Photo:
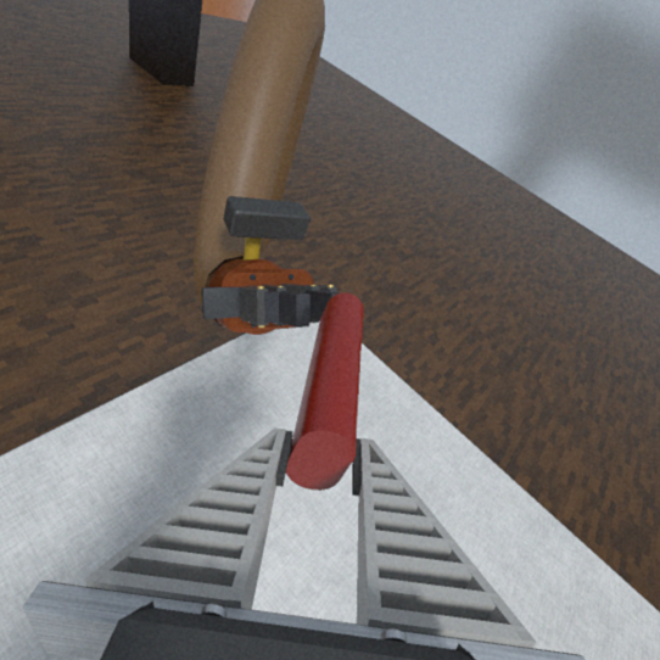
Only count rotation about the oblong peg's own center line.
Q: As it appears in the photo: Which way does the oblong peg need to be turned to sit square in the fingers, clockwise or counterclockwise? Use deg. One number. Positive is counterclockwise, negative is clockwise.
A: 16.4
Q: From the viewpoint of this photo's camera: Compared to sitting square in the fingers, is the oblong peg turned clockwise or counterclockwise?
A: clockwise
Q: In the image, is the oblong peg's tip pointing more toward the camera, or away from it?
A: away
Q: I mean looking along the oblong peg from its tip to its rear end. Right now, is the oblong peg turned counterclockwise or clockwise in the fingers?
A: counterclockwise
